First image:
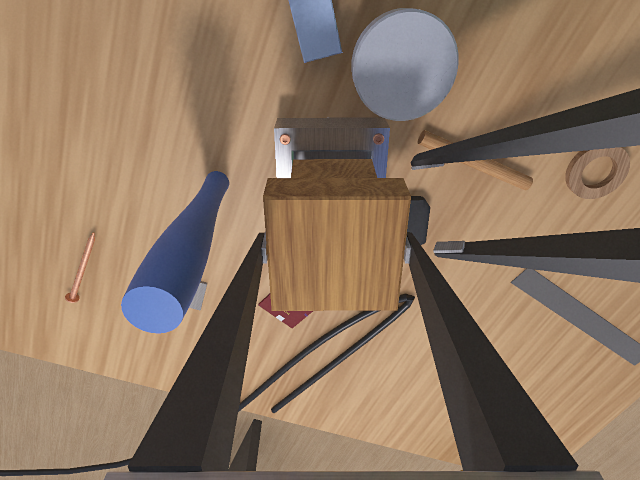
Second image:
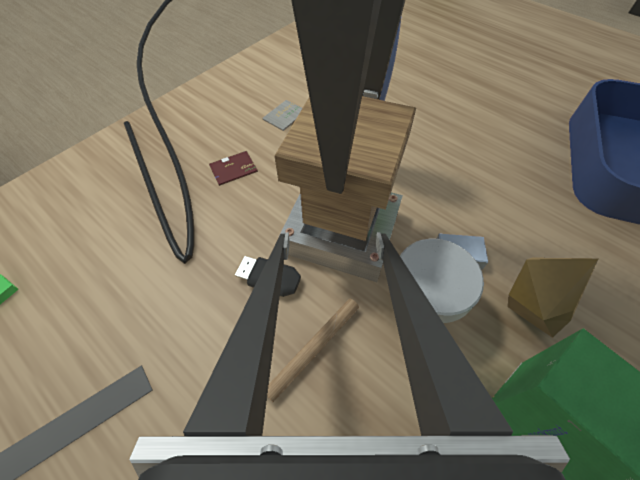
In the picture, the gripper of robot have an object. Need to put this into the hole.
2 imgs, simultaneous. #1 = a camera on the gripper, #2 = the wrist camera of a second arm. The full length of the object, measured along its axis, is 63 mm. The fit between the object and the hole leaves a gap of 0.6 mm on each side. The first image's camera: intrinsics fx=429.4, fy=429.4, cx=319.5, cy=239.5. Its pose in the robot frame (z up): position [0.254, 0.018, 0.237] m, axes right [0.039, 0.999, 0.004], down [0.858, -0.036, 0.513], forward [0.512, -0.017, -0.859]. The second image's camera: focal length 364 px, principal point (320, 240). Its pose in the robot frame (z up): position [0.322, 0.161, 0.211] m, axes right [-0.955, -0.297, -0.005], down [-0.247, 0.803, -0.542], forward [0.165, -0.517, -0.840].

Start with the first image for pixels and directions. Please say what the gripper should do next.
It's lined up and straight, so push it straight in.
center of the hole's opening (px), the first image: (332, 188)
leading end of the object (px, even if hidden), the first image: (332, 194)
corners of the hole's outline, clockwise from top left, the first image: (293, 152), (371, 151), (367, 220), (295, 221)
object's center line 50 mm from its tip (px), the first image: (334, 243)
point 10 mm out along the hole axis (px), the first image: (332, 195)
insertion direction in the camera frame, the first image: [0.00, -0.51, 0.86]
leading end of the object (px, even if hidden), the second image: (343, 208)
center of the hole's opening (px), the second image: (342, 215)
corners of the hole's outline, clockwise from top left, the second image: (323, 185), (381, 200), (364, 250), (302, 231)
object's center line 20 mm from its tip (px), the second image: (344, 187)
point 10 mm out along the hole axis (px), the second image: (343, 206)
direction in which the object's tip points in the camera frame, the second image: [0.01, 0.55, 0.84]
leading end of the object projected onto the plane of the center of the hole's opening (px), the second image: (342, 215)
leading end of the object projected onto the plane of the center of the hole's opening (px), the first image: (331, 188)
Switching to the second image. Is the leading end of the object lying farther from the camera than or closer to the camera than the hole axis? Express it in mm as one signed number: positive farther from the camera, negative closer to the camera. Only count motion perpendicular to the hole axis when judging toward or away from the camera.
0
